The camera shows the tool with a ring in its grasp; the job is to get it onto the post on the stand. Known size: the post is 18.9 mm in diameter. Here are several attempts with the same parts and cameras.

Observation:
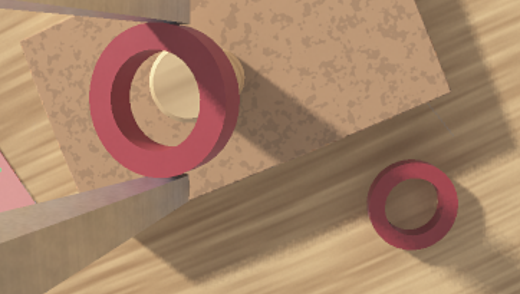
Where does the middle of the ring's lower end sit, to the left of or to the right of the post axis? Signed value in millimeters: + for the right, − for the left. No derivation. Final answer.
-0.9
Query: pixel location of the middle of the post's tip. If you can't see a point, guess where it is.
[187, 82]
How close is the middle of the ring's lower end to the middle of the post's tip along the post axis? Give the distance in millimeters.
Hard to tell when looking along the axis: probably 3 to 18 mm. A side view would settle it.

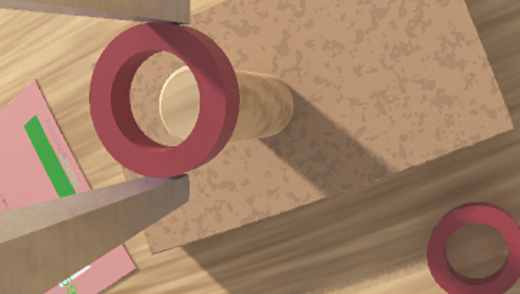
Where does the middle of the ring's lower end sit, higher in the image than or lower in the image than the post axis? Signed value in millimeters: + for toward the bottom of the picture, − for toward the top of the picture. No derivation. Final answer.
-1.4
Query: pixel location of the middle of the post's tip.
[192, 105]
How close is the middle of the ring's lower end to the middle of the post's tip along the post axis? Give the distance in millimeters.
14.4 mm
